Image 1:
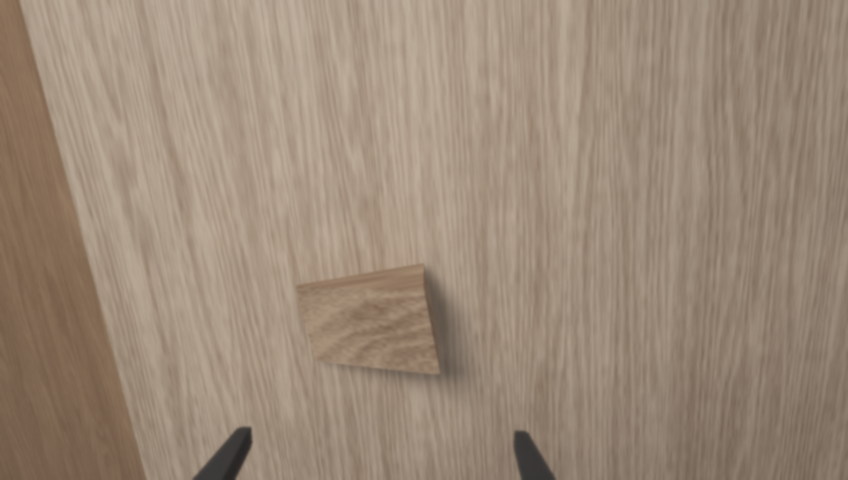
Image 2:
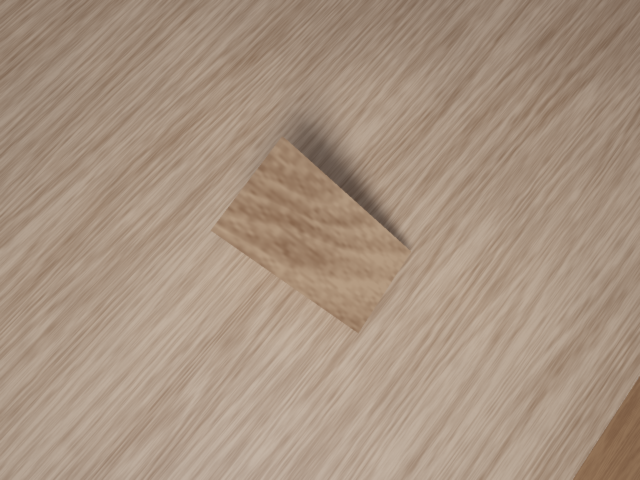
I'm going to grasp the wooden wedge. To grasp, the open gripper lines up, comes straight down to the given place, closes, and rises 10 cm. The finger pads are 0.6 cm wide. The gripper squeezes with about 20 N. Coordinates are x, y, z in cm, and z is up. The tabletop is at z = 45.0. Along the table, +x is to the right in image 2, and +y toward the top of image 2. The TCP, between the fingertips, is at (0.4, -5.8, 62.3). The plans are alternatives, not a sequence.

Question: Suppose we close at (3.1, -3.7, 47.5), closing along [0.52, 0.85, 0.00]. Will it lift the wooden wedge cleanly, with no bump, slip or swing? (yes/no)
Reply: yes

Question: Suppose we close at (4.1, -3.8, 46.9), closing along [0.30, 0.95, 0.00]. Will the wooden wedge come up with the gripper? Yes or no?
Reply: Yes

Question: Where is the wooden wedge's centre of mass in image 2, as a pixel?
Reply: (303, 232)
